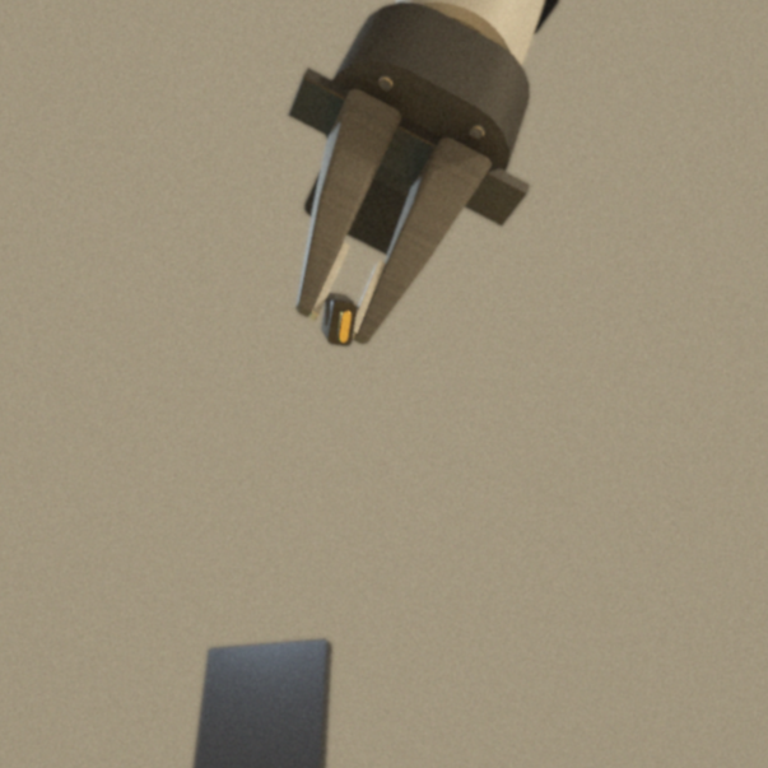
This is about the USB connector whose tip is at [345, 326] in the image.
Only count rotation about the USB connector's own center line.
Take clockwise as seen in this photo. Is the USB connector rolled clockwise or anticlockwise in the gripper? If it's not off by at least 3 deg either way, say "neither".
Anticlockwise
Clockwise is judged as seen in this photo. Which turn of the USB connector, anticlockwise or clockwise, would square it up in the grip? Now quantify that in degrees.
18 deg clockwise
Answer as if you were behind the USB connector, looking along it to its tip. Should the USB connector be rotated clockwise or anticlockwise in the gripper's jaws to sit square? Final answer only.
Anticlockwise
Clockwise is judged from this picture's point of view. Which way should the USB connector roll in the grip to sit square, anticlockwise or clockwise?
Clockwise
